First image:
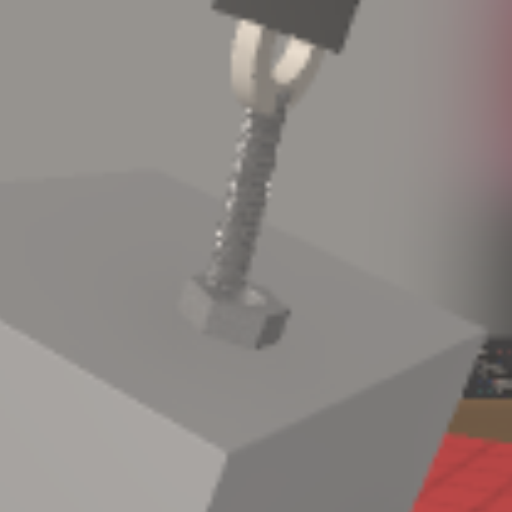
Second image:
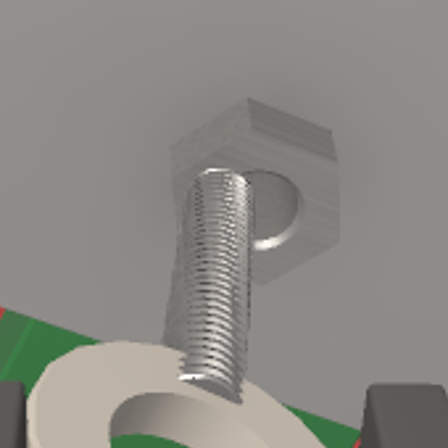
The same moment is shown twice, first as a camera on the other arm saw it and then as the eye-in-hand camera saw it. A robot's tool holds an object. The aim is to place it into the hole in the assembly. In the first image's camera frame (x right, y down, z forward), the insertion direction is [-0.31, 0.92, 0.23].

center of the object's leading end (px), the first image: (225, 282)
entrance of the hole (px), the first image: (239, 293)
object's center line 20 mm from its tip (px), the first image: (256, 156)
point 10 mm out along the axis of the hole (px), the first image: (261, 232)
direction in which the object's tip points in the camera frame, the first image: [-0.20, 0.93, 0.32]
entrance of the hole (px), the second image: (257, 210)
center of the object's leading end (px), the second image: (221, 197)
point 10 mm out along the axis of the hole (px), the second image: (266, 279)
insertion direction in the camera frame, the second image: [0.01, -0.58, 0.82]
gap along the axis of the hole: 1.8 mm
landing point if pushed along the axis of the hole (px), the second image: (220, 186)
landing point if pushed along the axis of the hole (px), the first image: (221, 293)
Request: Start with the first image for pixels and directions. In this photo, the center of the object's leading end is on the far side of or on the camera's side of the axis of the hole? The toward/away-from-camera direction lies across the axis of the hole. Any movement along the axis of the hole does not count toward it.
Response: camera's side
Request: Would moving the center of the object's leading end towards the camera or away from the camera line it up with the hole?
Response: away
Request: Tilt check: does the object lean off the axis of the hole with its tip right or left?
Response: right
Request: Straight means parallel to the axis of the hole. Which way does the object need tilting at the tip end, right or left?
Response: Left
